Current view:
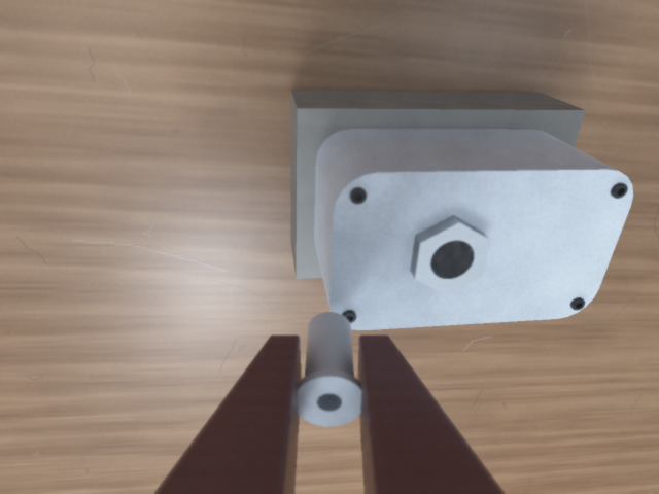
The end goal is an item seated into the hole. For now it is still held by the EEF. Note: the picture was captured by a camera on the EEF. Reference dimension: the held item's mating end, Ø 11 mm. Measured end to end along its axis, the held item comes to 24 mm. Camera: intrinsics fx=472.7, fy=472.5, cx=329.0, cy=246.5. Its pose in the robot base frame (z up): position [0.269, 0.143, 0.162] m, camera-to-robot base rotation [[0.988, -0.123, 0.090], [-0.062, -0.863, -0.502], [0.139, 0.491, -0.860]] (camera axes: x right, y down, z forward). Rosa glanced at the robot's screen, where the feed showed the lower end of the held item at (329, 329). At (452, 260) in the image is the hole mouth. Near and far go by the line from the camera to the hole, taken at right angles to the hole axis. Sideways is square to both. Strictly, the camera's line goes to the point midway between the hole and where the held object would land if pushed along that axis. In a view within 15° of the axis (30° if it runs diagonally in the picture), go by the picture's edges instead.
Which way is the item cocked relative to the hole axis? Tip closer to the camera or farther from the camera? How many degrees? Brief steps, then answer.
Tip at (329, 329)
20 mm back along its center line: (329, 389)
If it were straight, that would be at (342, 388)
The difference has a component of 3.7 px closer to the camera
At about 3.38 px/mm, that's 3.7 / 3.38 = 1.1 mm
Its tail end leans asin(1.1 / 20) = 3° that way, so its tip points farther from the camera
Answer: farther, 3°

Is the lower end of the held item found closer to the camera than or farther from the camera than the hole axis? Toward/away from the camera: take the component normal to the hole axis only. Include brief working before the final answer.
Tip at (329, 329), hole at (452, 260)
Gap along the axis ≈ 3.5 mm
Pushed straight in, it lands at (327, 320)
Its miss has a component of 7.1 px farther from the camera
Scale that way ≈ 3.13 px/mm
Offset = 7.1 / 3.13 = 2.3 mm
Answer: farther

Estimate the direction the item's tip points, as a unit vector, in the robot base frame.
[0.14, -0.01, -0.99]

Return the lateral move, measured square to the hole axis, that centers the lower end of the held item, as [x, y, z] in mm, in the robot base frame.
[32.4, 13.5, 0.0]

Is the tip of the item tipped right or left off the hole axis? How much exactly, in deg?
right, 7°

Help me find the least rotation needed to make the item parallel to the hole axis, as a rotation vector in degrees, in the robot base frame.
[1, 8, 0]

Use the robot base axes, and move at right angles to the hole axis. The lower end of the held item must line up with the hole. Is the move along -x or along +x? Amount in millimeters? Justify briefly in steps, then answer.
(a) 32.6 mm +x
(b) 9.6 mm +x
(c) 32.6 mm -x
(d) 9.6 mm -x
Move right ≈ 35.1 mm, along [0.95, 0.33, 0.00]
Move farther from the camera ≈ -2.3 mm, along [0.33, -0.95, 0.00]
x: 35.1 × 0.95 + -2.3 × 0.33 = 32.6 mm
Answer: a
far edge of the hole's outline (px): (458, 276)
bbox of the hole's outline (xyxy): [430, 240, 474, 279]
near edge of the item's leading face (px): (320, 313)
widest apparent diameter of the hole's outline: 46 px
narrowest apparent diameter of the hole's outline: 36 px
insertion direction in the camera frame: [-0.14, -0.49, 0.86]
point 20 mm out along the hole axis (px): (486, 308)
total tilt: 8°
